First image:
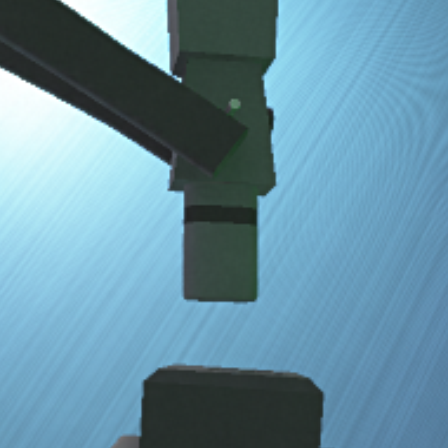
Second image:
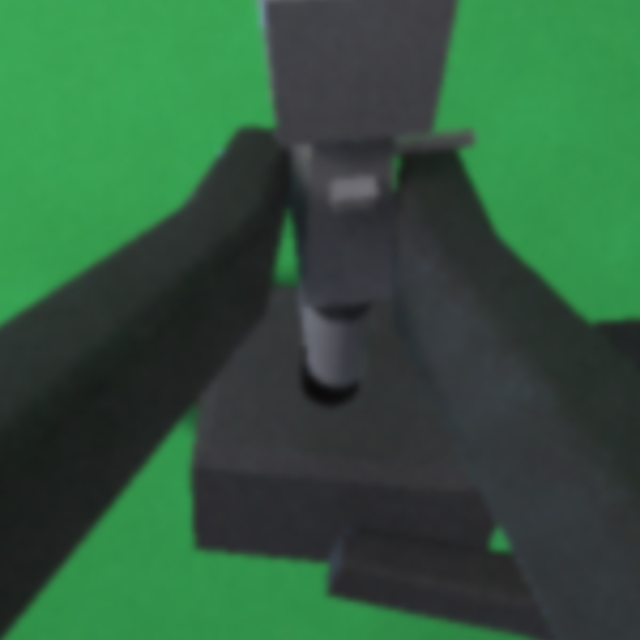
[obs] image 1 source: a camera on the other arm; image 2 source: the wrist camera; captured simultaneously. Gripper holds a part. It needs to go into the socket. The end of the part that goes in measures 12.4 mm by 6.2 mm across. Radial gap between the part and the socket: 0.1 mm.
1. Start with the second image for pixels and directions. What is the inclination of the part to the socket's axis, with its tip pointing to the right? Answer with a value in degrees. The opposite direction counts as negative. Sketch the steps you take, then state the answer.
Tip at (335, 336)
30 mm back along its center line: (340, 149)
If it were straight, that would be at (354, 137)
The difference has a component of 13.6 px to the left
At about 11.72 px/mm, that's 13.6 / 11.72 = 1.2 mm
Its tail end leans asin(1.2 / 30) = 2° that way, so its tip points to the right
Answer: 2
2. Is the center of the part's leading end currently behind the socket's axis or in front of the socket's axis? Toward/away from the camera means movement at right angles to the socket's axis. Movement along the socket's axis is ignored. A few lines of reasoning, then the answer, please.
The second image: tip at (335, 336), socket at (332, 358)
The first image: tip at (220, 300), socket at (245, 370)
Let g be the gap along the axis, d the offset away from the second image's camera, and s the offset to the right in the second image
s ≈ 0.1 mm
In the second image it looks 2.3 mm out along the axis: 0.56 g + 0.83 d = 2.3
In the first image it looks 11.2 mm out along the axis: 1.0 g - 0.03 s = 11.2
Solving: g = 11.2 mm, d = -4.8 mm
Answer: In front
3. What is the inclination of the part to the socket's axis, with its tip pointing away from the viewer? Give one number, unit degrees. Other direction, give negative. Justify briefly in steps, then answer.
If it were straight, the part would be seen about 35° from end-on
It's seen about 32° from end-on
Its tail end leans 35 - 32 = 3° toward the viewer, so its tip points away from the viewer
Answer: 3
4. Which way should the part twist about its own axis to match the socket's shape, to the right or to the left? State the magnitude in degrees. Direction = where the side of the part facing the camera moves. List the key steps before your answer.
Across its tip, its midline runs from (306, 339) to (363, 333)
Matched to the socket, that would run from (306, 334) to (364, 338)
So it's rolled about 12° to the right
Answer: Left, 12°
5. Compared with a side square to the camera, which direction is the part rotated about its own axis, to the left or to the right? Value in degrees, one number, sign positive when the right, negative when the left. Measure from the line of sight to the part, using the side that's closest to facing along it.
9
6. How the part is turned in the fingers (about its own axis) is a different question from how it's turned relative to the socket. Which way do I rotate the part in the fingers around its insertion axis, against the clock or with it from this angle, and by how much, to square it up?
With the clock, 12°
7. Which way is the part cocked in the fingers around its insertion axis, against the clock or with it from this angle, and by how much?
Against the clock, 12°
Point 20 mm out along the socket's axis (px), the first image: (252, 248)
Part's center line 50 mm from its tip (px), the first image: (221, 20)
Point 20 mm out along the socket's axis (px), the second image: (343, 246)
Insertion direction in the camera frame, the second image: [-0.01, 0.70, 0.71]
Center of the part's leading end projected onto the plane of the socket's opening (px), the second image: (329, 394)
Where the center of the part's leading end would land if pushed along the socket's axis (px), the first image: (215, 368)
